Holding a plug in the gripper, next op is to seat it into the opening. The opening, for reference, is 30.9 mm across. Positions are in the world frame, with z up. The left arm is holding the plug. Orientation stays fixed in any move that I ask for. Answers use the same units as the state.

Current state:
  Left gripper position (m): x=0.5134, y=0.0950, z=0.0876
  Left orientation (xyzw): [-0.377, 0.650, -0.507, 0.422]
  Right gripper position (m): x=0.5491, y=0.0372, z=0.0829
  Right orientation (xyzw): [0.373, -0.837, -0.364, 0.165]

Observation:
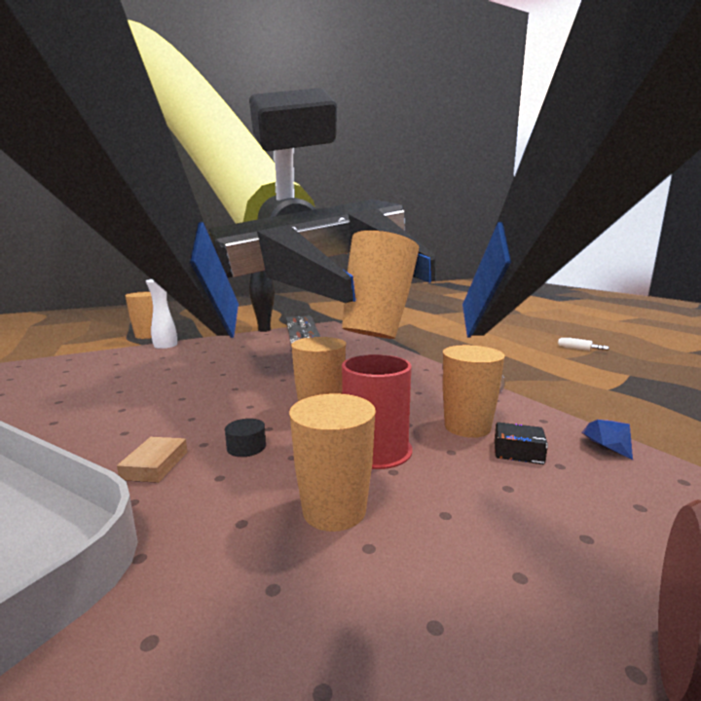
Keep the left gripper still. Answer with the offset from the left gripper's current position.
x=0.0000, y=0.0000, z=0.0000

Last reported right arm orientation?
[0.373, -0.837, -0.364, 0.165]
